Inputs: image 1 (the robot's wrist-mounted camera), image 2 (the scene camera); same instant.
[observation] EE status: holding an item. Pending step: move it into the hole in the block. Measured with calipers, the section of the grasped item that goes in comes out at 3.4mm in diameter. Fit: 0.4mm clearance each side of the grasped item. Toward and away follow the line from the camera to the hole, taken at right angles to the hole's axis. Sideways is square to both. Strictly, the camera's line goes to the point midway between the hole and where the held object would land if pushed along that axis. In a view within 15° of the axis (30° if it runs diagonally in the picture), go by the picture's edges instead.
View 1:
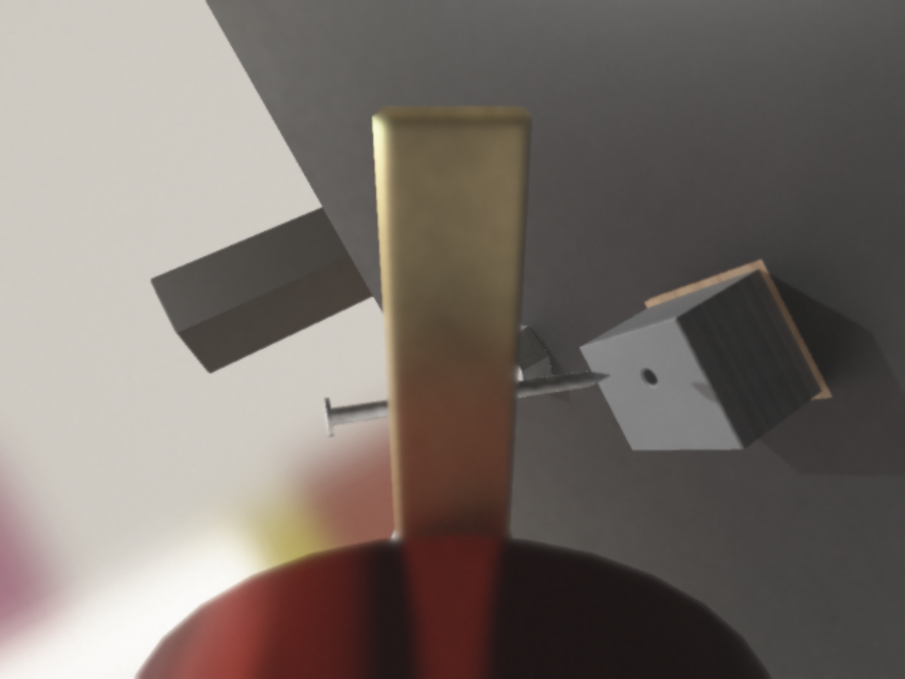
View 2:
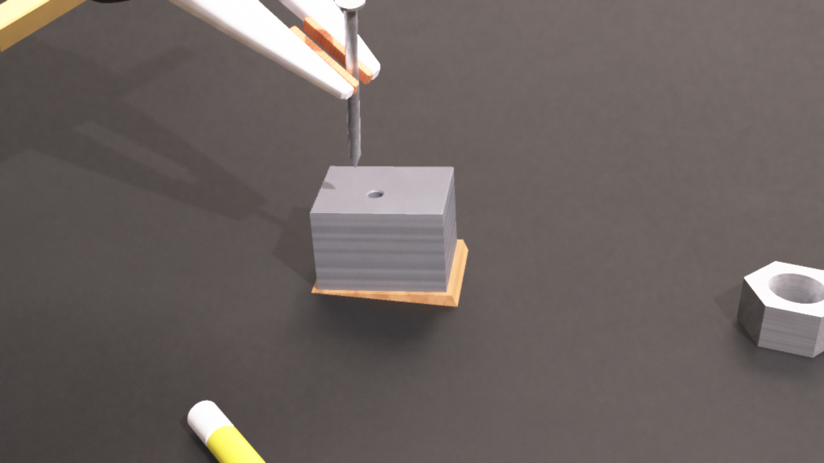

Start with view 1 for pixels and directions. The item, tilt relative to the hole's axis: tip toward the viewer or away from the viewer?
Toward

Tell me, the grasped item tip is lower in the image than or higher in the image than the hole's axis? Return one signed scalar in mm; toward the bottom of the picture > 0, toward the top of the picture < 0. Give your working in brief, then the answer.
Tip at (609, 375), hole at (649, 378)
Gap along the axis ≈ 11.5 mm
Pushed straight in, it lands at (647, 352)
Its miss has a component of 22.7 px toward the top of the picture
Scale that way ≈ 4.59 px/mm
Offset = 22.7 / 4.59 = 4.9 mm
Answer: -4.9

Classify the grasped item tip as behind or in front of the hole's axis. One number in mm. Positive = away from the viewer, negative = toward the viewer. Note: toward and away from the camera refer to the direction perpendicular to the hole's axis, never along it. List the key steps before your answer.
View 1: tip at (609, 375), hole at (649, 378)
View 2: tip at (355, 167), hole at (375, 193)
Let g be the gap along the axis, d the offset away from view 1's camera, and s the offset downward in view 1
s ≈ -5.0 mm
In view 1 it looks 6.5 mm out along the axis: 0.82 g + 0.57 d + 0.01 s = 6.5
In view 2 it looks -5.0 mm across the axis (right is positive): 1.0 d - 0.01 s = -5.0
Solving: g = 11.5 mm, d = -5.0 mm
Answer: -5.0

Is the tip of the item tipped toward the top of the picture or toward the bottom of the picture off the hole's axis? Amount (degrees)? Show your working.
Tip at (609, 375)
50 mm back along its center line: (376, 410)
If it were straight, that would be at (409, 497)
The difference has a component of 92.9 px toward the top of the picture
At about 5.3 px/mm, that's 92.9 / 5.3 = 17.5 mm
Its back end leans asin(17.5 / 50) = 20° that way, so its tip points toward the bottom of the picture
Answer: 20° down
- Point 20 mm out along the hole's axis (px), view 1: (582, 420)
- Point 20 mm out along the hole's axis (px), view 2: (370, 130)
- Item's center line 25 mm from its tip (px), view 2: (353, 101)
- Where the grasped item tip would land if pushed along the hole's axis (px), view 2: (358, 203)
